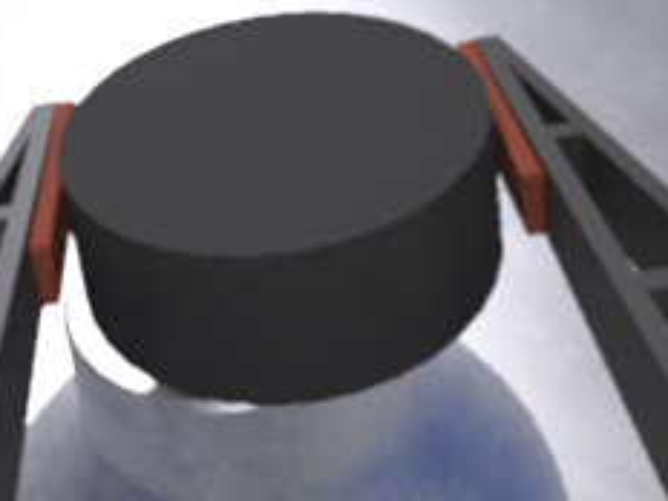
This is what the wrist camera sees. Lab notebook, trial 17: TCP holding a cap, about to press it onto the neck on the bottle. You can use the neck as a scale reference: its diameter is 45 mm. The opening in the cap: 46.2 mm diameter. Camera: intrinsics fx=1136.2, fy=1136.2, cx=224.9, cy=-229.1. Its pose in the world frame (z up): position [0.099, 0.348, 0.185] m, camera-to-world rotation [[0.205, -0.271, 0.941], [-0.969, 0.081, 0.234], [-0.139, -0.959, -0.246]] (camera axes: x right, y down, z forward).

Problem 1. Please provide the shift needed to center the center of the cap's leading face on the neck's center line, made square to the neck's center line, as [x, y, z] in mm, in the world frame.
[9.7, 11.7, 0.0]
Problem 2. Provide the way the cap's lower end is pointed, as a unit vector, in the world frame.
[0.00, 0.00, -1.00]
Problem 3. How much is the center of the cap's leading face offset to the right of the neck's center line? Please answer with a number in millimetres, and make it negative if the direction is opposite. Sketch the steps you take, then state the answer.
Lower end at (290, 242), neck at (227, 273)
Gap along the axis ≈ 12.6 mm
Pushed straight on, it lands at (303, 329)
Its miss has a component of 65.8 px to the right
Scale that way ≈ 7.74 px/mm
Offset = 65.8 / 7.74 = 8.5 mm
Final answer: 8.5
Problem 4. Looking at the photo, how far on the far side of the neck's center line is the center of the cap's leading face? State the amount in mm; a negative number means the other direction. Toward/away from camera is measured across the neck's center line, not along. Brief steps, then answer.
Lower end at (290, 242), neck at (227, 273)
Gap along the axis ≈ 12.6 mm
Pushed straight on, it lands at (303, 329)
Its miss has a component of 67.6 px nearer to the camera
Scale that way ≈ 5.39 px/mm
Offset = 67.6 / 5.39 = 12.5 mm
Final answer: -12.5
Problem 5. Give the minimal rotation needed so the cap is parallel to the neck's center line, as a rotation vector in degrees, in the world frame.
[0, 0, 0]
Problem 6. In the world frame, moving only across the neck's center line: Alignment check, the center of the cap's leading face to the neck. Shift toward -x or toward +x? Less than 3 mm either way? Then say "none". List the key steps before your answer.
Move to the right ≈ -8.5 mm, along [0.28, -0.96, 0.00]
Move further from the camera ≈ 12.5 mm, along [0.96, 0.28, 0.00]
x: -8.5 × 0.28 + 12.5 × 0.96 = 9.6 mm
Final answer: +x
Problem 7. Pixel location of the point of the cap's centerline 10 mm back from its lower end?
(279, 170)
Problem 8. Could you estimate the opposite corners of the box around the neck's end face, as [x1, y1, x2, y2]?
[68, 176, 388, 400]
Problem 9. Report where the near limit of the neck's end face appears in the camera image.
(241, 397)
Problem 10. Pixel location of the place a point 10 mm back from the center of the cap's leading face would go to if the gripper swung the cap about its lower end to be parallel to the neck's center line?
(279, 170)
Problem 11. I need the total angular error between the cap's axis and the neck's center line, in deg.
0
